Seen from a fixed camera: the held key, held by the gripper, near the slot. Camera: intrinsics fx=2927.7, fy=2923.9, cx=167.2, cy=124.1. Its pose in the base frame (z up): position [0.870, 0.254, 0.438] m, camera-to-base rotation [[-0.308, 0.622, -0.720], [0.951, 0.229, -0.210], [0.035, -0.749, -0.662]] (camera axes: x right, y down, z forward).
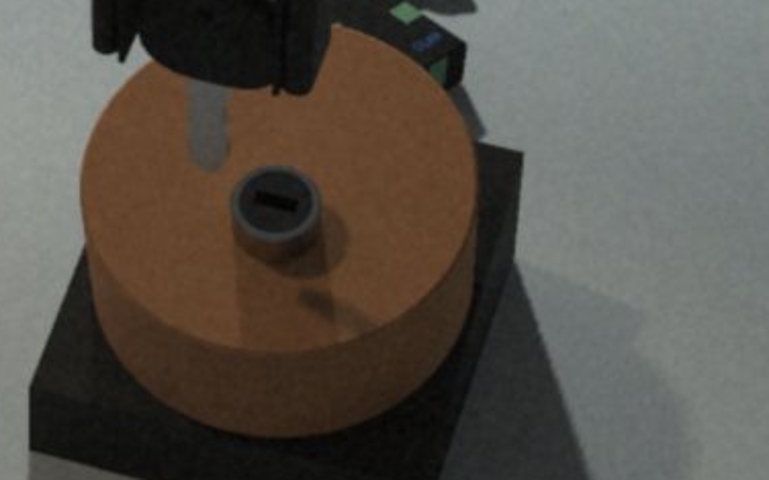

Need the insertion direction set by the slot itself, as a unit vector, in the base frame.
[-0.27, 0.00, -0.96]
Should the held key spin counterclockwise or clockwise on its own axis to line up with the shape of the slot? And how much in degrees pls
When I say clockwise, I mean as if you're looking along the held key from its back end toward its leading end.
Clockwise, 1 degree
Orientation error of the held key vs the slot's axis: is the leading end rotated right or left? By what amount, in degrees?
Left, 3 degrees
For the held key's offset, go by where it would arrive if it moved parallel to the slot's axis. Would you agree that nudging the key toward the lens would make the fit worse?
Yes
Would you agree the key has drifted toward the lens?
Yes
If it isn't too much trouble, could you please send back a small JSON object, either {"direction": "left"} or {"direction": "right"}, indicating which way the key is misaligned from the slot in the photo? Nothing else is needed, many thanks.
{"direction": "left"}
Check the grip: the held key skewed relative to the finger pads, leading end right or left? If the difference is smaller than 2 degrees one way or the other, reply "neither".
Left
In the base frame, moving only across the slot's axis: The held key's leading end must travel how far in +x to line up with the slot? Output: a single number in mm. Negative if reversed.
-6.1
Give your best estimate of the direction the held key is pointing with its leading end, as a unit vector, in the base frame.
[-0.27, -0.05, -0.96]
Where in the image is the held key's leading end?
x=210, y=166
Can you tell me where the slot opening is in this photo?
x=275, y=201
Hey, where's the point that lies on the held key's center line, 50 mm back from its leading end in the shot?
x=213, y=7
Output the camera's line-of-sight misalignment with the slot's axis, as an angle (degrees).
32 degrees
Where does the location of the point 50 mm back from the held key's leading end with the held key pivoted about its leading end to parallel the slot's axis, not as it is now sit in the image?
x=198, y=5
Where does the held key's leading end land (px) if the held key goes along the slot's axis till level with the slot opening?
x=214, y=216
